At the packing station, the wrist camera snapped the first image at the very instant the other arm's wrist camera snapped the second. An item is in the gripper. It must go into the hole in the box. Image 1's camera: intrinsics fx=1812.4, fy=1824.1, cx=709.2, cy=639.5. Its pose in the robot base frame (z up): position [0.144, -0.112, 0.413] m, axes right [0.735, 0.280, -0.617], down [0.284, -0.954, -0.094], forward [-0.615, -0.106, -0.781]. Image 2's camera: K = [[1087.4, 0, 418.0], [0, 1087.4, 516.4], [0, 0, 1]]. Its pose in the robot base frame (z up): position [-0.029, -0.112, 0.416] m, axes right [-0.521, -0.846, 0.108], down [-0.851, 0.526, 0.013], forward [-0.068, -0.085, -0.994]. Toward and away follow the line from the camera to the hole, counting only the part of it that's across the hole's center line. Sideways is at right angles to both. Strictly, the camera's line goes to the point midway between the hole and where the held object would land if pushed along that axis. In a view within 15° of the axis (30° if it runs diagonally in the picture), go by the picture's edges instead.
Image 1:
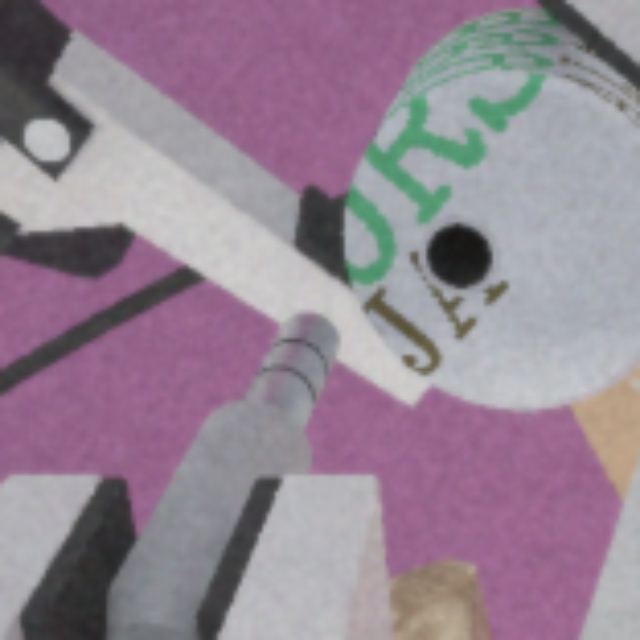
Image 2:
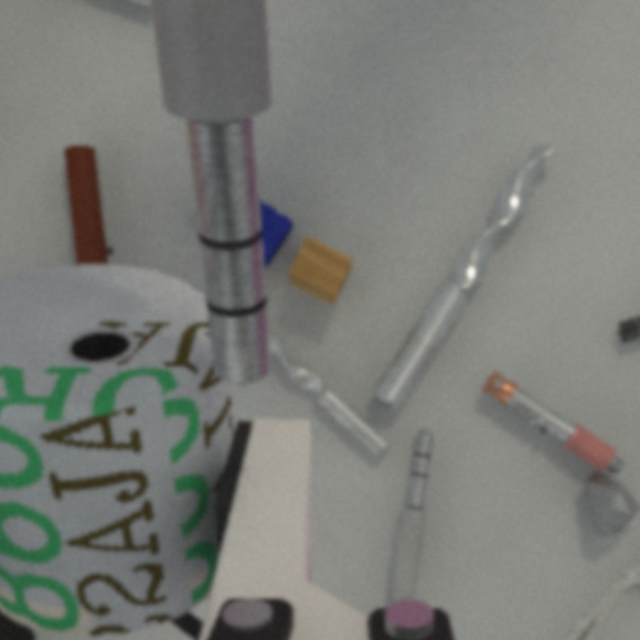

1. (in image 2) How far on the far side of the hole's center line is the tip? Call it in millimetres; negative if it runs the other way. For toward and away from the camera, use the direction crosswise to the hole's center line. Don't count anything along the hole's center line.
-10

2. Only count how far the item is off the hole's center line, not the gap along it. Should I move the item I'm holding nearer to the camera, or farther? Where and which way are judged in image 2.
I should move it farther.

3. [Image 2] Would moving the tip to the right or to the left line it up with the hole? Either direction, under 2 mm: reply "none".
Left

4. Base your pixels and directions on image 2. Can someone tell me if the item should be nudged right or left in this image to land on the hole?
It should be nudged left.
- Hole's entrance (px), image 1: (459, 256)
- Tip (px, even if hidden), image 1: (311, 337)
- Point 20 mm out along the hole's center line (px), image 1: (438, 322)
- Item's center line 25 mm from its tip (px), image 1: (265, 431)
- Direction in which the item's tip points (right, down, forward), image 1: [-0.02, -0.49, 0.87]
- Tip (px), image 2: (243, 375)
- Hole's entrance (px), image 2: (100, 346)
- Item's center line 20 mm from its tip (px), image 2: (227, 204)
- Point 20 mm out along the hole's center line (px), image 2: (68, 179)
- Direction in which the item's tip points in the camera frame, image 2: [-0.02, 0.77, 0.63]
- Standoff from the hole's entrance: 0 mm
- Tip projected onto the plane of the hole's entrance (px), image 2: (243, 376)
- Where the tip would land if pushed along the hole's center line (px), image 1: (311, 337)
